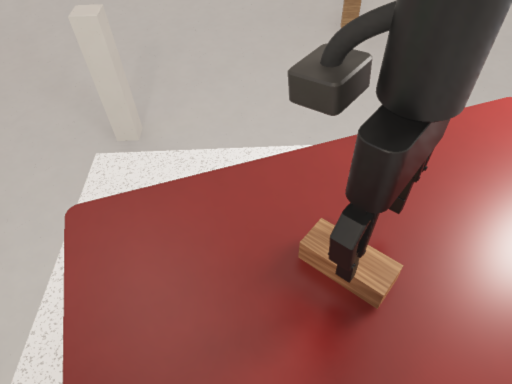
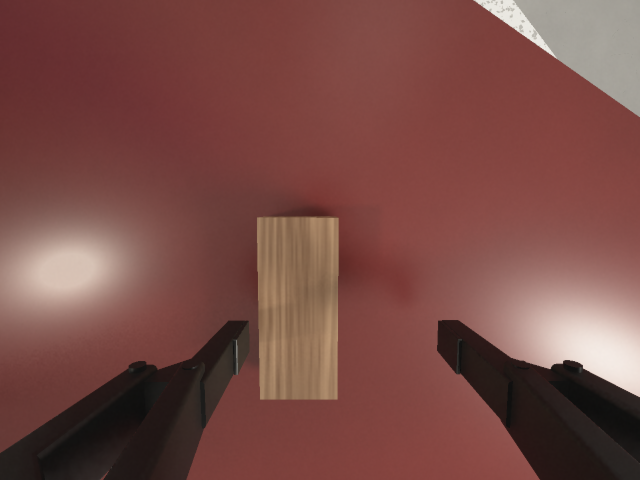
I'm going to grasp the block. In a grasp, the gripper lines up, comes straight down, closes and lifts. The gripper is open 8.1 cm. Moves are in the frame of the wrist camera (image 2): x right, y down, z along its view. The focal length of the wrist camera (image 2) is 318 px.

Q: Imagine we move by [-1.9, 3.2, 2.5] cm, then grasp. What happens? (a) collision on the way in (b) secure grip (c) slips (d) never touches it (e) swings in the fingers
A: b
